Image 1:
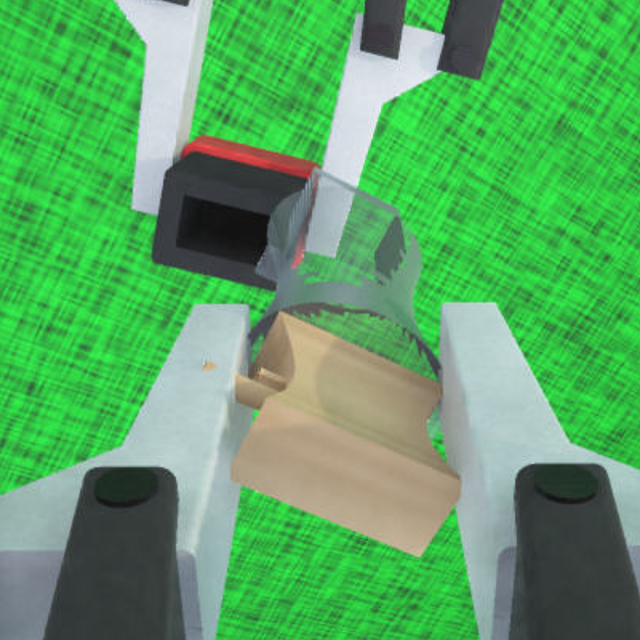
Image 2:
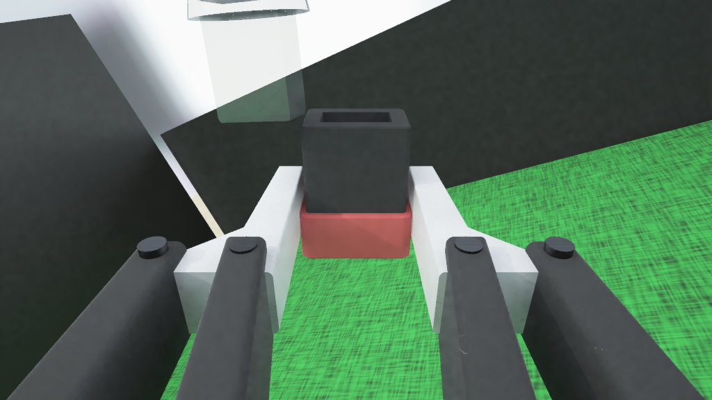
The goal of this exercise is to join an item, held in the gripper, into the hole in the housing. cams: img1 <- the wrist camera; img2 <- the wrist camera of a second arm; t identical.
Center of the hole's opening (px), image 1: [225, 232]
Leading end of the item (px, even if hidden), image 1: [344, 209]
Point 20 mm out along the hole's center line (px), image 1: [204, 261]
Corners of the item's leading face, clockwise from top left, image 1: [316, 167], [395, 207], [372, 249], [294, 212]
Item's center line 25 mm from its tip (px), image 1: [345, 262]
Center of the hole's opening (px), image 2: [355, 117]
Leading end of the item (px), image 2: [263, 118]
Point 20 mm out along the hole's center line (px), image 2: [355, 23]
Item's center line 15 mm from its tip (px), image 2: [252, 42]
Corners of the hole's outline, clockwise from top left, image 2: [322, 112], [389, 112], [392, 122], [319, 122]
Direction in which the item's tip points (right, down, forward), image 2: [0.07, 0.93, 0.35]
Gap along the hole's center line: 2.1 mm
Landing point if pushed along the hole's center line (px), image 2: [264, 127]
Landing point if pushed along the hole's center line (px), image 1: [345, 207]
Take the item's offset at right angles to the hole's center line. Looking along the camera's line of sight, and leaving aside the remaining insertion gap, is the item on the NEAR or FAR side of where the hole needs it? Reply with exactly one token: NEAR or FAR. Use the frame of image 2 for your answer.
NEAR
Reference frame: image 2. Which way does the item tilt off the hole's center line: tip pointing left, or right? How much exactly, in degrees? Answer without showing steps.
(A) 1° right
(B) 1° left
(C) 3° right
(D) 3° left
C
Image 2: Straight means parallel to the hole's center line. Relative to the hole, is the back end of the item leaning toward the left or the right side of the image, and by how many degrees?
Toward the left side, 3 degrees
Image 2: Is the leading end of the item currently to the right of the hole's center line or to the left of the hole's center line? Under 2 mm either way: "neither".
Left
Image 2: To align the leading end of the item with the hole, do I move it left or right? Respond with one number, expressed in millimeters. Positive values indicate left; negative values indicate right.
-20.3
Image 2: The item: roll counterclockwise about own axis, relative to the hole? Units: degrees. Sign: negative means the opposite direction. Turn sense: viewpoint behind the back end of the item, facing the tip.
-14
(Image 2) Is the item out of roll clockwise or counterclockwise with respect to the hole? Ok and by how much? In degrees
14° clockwise
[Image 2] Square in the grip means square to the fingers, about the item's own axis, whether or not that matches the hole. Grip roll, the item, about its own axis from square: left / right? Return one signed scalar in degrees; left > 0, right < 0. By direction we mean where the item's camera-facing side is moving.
27
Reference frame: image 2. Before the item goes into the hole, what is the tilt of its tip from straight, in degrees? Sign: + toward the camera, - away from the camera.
+6°
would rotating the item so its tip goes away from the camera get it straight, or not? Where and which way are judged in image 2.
yes
